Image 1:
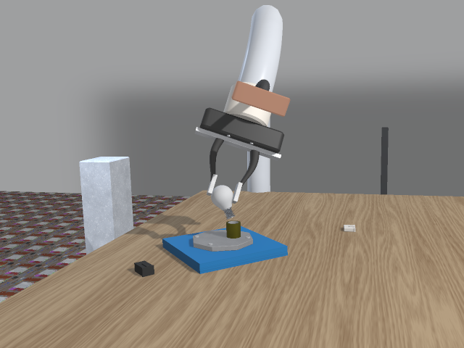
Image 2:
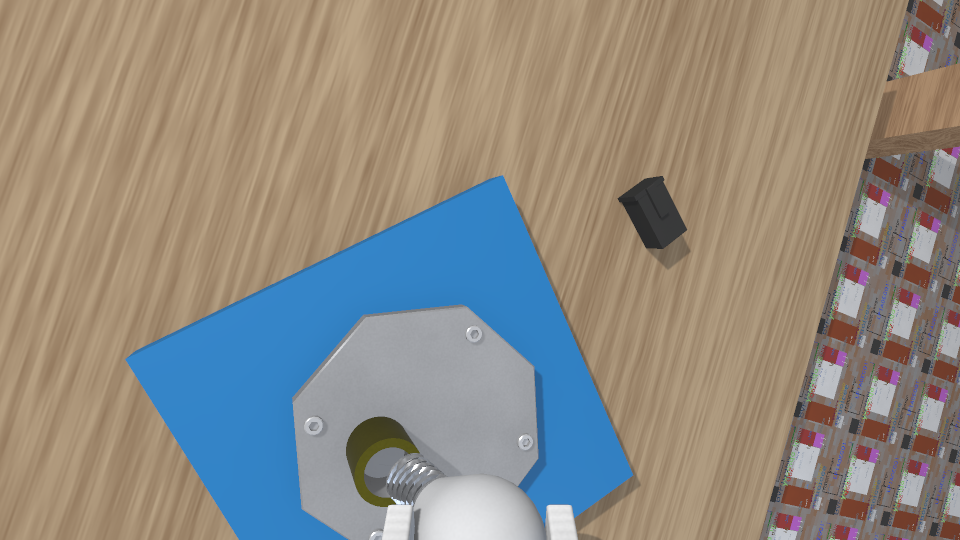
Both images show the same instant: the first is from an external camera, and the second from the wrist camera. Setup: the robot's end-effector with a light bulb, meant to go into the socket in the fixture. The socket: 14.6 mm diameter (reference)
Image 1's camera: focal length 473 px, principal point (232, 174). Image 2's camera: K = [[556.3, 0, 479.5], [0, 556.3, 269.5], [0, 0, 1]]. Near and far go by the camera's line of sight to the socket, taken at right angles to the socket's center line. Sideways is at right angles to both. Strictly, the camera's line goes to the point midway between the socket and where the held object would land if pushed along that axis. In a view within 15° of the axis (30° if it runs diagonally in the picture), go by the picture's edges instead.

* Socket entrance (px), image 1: (233, 222)
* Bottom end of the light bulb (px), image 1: (230, 217)
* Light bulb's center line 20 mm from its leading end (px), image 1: (225, 204)
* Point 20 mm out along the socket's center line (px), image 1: (232, 208)
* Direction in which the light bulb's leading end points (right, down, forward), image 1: [0.38, 0.92, -0.04]
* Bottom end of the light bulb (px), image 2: (406, 475)
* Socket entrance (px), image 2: (389, 472)
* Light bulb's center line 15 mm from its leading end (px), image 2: (437, 504)
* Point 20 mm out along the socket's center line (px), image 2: (404, 504)
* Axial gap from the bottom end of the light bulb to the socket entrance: 7 mm
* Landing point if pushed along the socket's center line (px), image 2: (400, 465)
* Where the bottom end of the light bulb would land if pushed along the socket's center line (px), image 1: (231, 222)
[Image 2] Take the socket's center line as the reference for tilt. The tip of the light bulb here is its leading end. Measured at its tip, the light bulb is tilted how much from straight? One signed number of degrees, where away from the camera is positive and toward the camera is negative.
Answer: -19°
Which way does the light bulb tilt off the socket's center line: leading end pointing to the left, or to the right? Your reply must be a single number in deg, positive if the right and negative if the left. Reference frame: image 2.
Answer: -14
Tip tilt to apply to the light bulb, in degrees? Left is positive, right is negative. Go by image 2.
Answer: -14°
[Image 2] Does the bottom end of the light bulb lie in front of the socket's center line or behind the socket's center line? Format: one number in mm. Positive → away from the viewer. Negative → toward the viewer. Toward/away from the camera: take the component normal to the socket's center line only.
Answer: 0
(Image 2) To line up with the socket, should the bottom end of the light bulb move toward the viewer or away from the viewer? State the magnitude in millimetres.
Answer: 0 mm
